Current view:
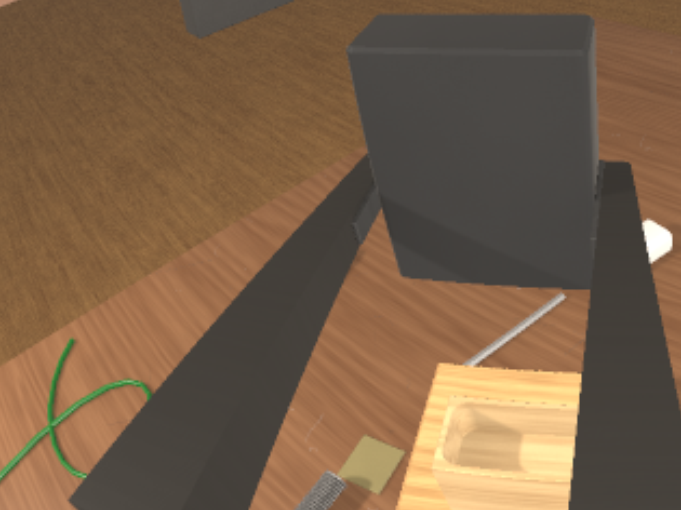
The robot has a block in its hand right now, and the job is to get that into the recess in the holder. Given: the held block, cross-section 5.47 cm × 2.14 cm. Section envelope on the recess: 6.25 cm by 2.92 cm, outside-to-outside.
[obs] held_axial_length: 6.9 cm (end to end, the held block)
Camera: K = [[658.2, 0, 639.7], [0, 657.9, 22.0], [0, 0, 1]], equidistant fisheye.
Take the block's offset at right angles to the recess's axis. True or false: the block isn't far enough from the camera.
False
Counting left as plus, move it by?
2.1 mm
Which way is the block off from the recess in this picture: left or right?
right
